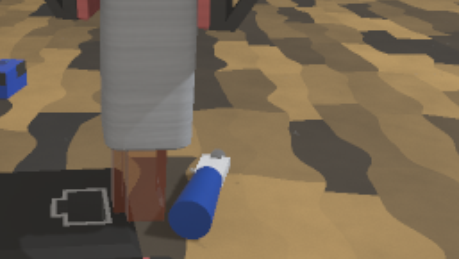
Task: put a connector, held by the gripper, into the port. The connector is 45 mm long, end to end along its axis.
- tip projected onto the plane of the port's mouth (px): (142,210)
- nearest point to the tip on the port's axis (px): (85,201)
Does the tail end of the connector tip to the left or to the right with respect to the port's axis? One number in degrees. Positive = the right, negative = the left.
0.0
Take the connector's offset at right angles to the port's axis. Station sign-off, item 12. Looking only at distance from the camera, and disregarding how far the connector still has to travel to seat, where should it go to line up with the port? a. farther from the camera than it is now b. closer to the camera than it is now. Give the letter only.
a
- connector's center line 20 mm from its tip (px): (144,104)
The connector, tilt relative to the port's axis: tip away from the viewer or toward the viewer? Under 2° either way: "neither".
neither
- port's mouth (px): (86,205)
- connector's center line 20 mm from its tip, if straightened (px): (144,104)
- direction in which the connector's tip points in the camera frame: [0.00, 0.93, 0.37]
